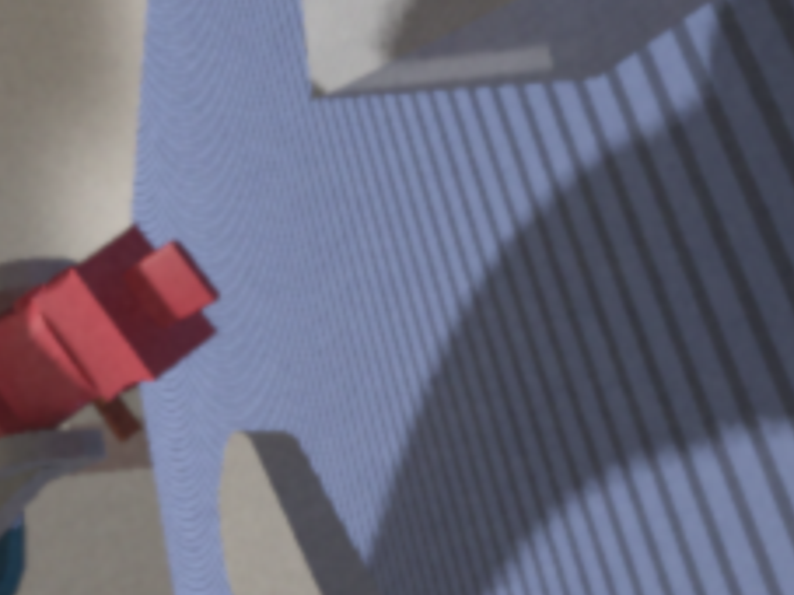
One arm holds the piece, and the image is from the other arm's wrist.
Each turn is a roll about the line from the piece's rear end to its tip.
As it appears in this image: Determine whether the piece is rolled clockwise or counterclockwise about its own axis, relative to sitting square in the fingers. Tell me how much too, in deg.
counterclockwise, 30.8°
